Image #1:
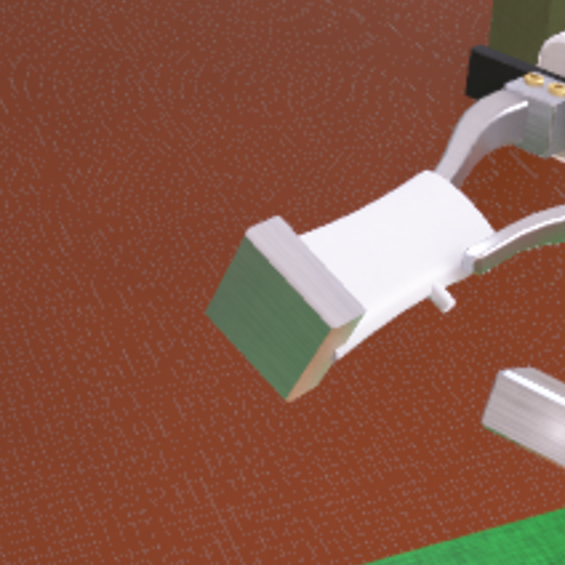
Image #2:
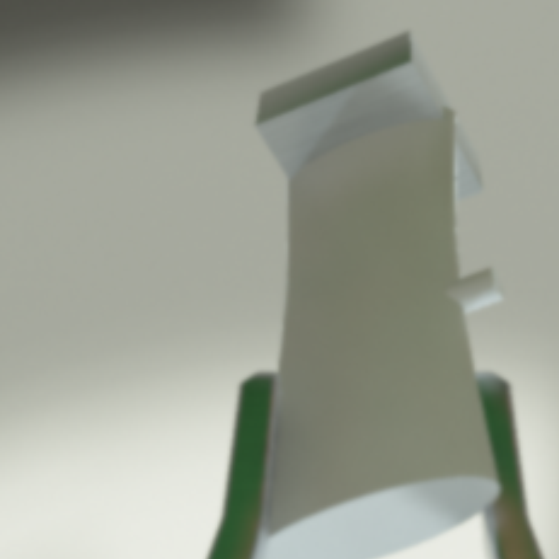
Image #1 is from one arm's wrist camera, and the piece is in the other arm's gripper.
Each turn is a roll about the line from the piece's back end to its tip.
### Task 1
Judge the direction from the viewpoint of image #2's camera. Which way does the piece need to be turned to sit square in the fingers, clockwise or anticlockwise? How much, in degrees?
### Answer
26° clockwise
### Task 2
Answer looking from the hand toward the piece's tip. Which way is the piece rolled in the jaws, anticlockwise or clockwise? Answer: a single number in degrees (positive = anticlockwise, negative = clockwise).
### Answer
26
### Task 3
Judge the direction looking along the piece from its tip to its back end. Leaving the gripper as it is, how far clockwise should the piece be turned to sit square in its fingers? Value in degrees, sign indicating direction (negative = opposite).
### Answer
-26
